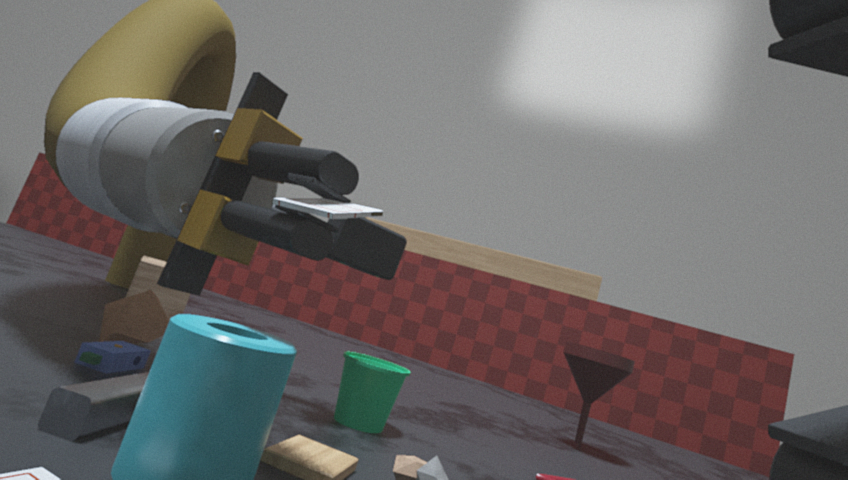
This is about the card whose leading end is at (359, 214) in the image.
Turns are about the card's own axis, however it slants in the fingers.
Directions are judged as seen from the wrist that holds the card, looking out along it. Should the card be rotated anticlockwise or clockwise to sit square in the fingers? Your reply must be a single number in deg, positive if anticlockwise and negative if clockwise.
+23

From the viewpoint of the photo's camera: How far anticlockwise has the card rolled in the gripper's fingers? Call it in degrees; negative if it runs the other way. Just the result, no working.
+23
